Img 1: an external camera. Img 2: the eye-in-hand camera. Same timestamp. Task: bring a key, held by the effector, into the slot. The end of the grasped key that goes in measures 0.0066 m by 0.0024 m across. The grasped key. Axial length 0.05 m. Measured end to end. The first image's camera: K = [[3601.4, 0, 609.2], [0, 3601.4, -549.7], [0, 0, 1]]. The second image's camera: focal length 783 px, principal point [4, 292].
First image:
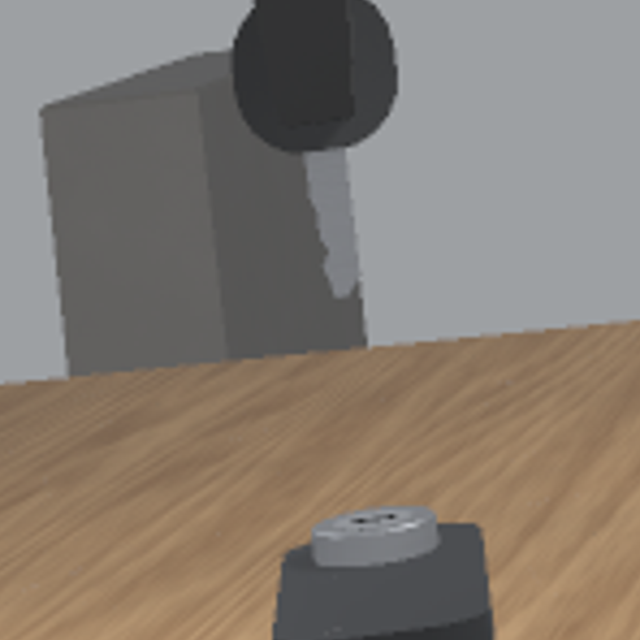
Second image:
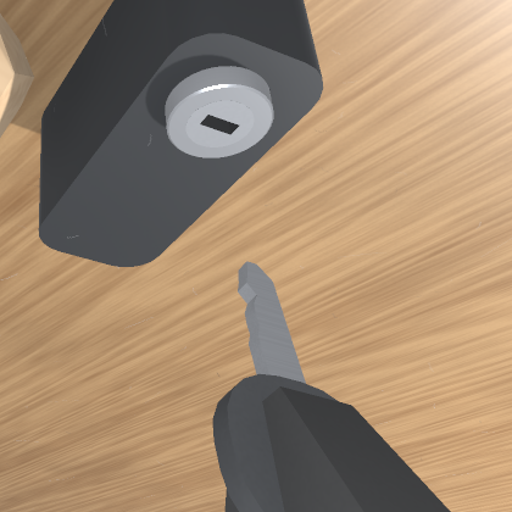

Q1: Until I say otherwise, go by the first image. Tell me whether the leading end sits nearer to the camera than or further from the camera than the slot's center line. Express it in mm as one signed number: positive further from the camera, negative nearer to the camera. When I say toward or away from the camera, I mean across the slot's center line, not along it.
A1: 3.1
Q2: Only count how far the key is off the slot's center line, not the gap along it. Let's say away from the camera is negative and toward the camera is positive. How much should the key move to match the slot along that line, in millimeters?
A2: +3.1 mm
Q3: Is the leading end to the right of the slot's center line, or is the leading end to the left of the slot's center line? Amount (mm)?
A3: 0.8 mm left
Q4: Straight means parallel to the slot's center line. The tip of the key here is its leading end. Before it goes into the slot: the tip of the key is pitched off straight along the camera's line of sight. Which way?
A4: Toward the lens
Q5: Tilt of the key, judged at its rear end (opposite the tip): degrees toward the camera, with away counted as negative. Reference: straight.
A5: -10°
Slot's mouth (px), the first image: [373, 519]
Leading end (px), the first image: [342, 297]
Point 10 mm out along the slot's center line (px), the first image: [365, 455]
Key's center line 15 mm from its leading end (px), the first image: [330, 202]
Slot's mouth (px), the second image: [219, 124]
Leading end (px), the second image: [247, 267]
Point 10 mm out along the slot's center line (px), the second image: [225, 164]
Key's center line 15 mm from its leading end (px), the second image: [269, 339]
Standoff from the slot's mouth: 34.7 mm
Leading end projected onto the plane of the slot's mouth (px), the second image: [225, 112]
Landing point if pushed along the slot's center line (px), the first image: [367, 516]
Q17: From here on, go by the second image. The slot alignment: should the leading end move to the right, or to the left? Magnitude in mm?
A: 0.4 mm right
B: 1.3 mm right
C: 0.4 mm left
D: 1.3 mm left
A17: D
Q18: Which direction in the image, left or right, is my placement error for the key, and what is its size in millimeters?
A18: Right, 1.3 mm
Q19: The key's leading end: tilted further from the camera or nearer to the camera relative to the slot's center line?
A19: Further
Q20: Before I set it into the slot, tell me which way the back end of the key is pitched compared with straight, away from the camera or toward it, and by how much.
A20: Toward the camera by 8°
